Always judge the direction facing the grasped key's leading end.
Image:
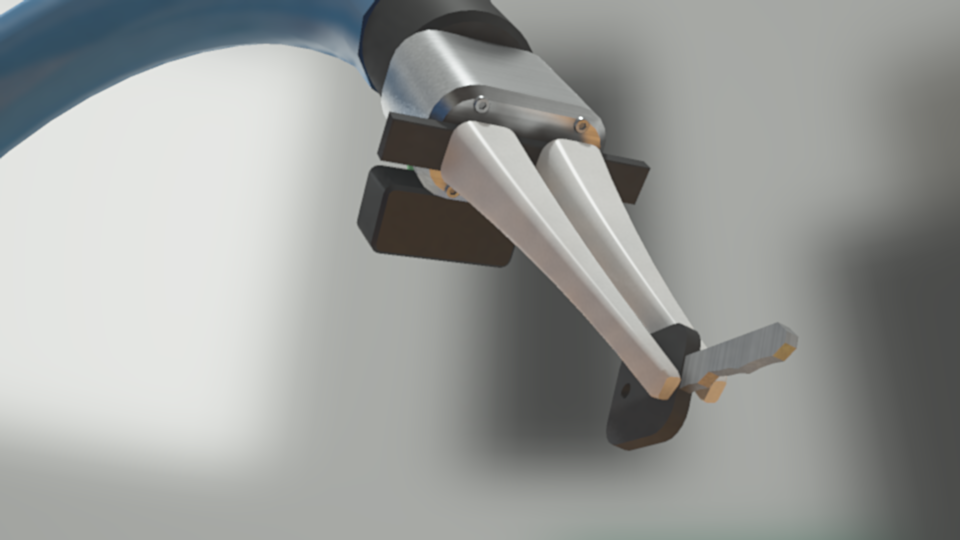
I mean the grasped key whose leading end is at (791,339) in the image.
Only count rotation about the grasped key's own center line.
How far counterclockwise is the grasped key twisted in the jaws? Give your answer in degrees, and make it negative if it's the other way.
-18

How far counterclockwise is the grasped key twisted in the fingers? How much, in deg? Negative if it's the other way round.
-18
